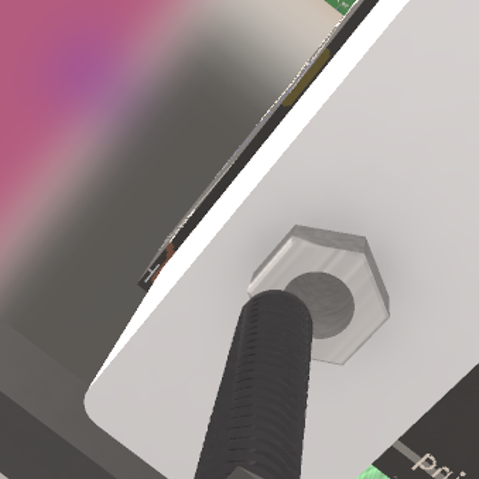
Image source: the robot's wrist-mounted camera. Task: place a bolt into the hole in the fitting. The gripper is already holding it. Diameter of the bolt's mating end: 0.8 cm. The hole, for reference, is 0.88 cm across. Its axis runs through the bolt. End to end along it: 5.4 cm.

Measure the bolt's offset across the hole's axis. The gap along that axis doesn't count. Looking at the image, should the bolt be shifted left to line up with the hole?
No
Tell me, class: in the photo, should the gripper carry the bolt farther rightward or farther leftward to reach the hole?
It should carry it farther rightward.
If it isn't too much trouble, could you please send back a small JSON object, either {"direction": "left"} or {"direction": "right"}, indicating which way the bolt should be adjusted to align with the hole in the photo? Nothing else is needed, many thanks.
{"direction": "right"}
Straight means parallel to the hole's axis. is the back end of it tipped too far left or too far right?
right
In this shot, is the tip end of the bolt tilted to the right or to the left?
It's tilted to the left.
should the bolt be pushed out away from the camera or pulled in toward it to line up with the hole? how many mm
pushed out away from the camera, 2.3 mm
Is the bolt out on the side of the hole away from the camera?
No
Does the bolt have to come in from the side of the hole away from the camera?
No
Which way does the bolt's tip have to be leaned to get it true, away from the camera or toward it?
Toward
